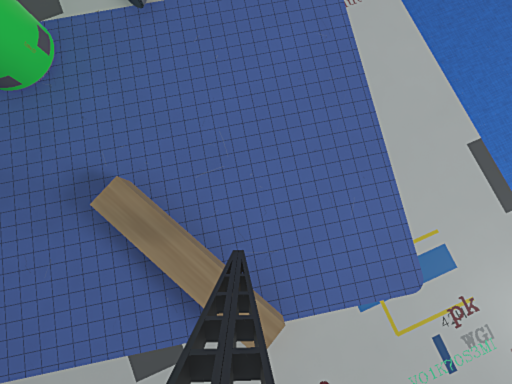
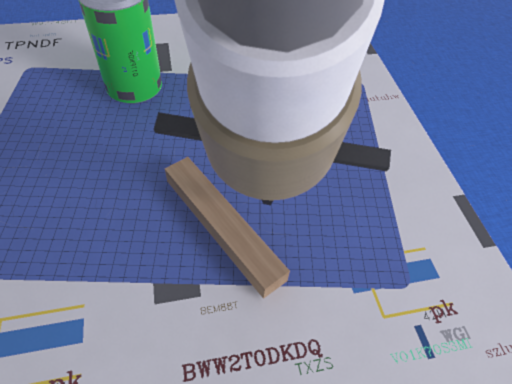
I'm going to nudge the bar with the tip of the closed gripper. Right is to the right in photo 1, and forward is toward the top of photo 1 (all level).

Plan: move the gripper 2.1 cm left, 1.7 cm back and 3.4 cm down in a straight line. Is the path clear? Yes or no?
No
